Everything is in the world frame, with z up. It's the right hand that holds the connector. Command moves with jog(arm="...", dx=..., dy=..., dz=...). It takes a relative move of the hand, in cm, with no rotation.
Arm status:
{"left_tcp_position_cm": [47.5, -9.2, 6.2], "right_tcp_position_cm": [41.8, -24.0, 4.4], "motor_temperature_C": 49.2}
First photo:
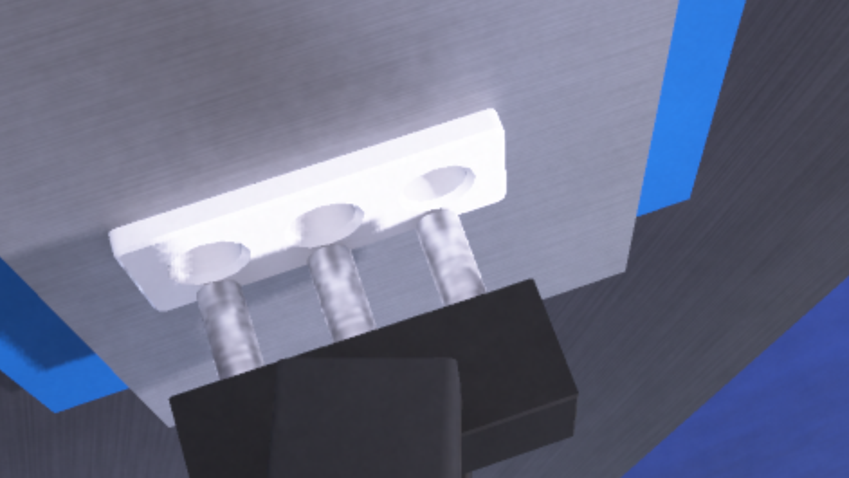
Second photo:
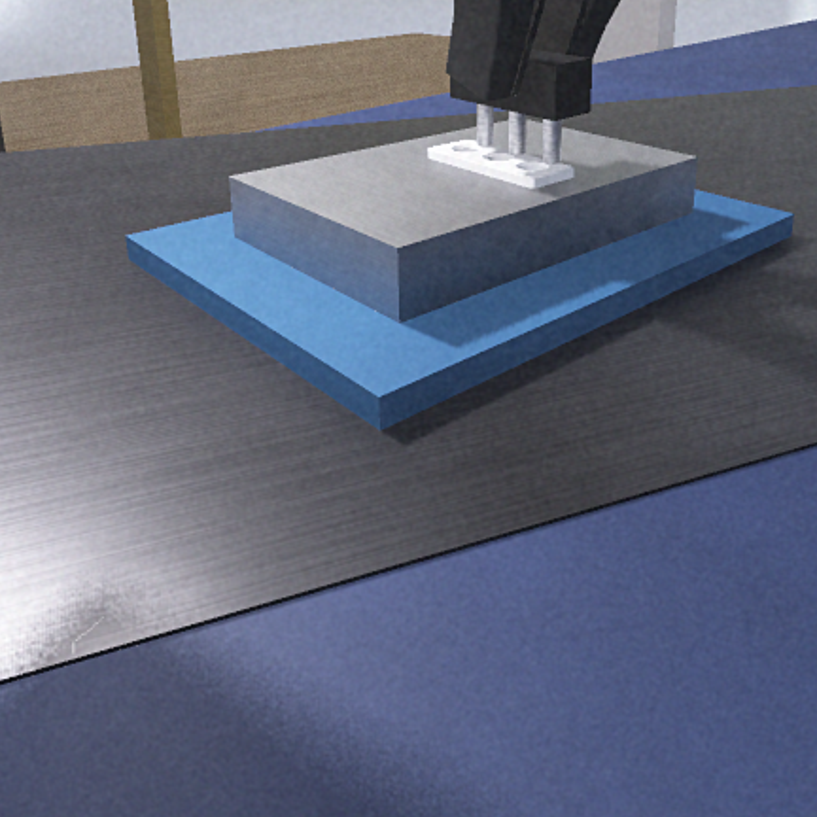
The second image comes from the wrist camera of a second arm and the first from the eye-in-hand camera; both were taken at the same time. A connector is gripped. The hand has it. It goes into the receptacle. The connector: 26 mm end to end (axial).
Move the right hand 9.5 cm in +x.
jog(arm="right", dx=9.5, dy=0.0, dz=0.0)
